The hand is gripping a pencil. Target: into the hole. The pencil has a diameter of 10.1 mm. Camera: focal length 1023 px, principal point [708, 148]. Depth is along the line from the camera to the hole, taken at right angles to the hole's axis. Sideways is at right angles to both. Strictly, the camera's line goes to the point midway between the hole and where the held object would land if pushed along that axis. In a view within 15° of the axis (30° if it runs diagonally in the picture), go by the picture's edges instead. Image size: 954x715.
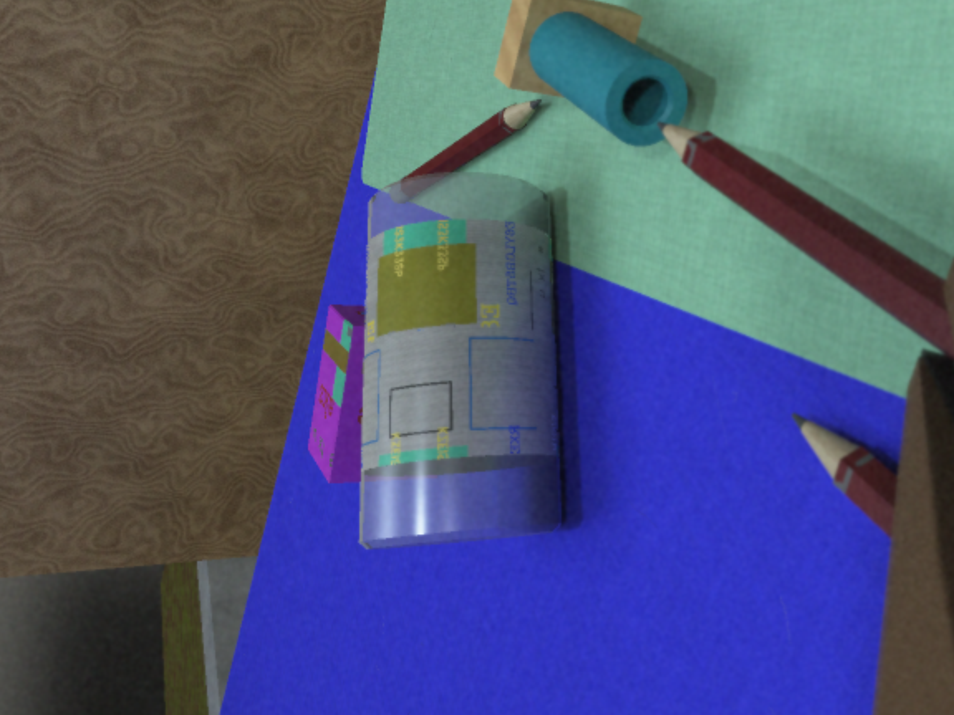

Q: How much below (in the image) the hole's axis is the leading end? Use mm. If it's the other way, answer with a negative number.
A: 2.4
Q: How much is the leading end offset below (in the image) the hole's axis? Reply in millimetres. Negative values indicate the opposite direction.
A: 2.4
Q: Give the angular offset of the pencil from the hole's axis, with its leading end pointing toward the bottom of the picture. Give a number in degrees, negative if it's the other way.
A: 0
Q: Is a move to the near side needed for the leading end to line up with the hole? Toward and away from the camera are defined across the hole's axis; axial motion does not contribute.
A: no
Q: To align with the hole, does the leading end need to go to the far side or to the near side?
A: far side
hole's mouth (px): [647, 103]
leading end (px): [659, 123]
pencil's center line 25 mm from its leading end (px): [711, 159]
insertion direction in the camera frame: [-0.48, -0.32, 0.82]
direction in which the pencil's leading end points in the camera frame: [-0.48, -0.32, 0.82]
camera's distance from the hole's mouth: 24.7 cm
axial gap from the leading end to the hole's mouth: 13.1 mm
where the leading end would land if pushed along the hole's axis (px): [635, 107]
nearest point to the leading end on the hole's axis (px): [671, 119]
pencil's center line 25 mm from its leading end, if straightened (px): [711, 160]
